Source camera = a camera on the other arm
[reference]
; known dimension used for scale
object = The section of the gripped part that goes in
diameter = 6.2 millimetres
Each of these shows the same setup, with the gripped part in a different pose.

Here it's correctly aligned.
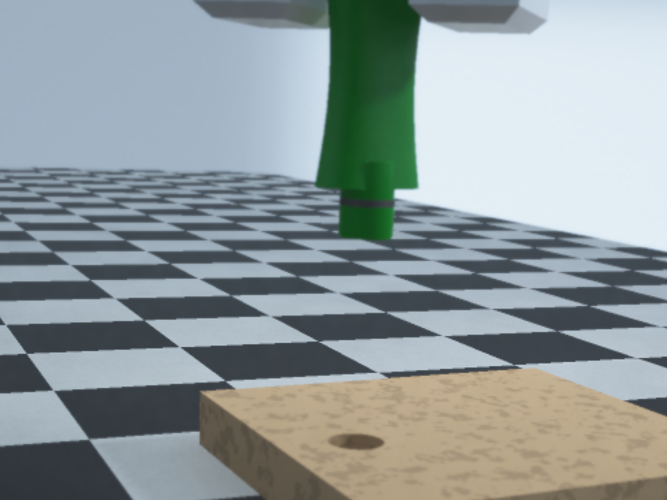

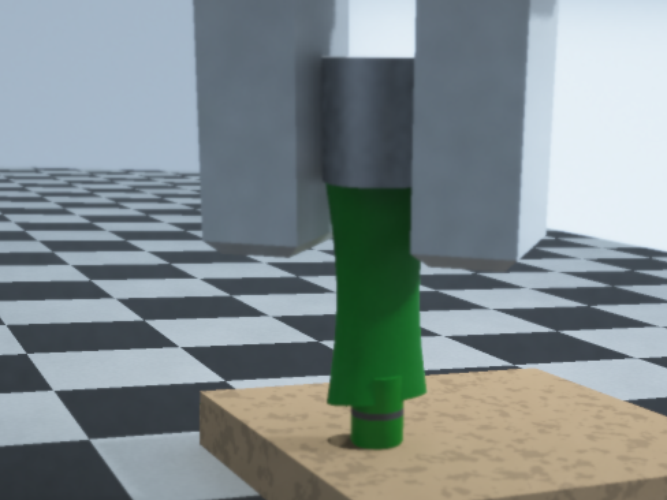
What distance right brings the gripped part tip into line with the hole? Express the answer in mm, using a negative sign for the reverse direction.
-2.5
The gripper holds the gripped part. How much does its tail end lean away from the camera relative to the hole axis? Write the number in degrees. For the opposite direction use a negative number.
-3
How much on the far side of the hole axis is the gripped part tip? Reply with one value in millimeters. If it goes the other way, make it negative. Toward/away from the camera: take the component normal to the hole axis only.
-0.7
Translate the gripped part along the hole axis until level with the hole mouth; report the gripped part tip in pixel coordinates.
(376, 444)
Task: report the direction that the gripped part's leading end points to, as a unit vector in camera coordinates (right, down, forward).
[0.00, 0.95, 0.32]
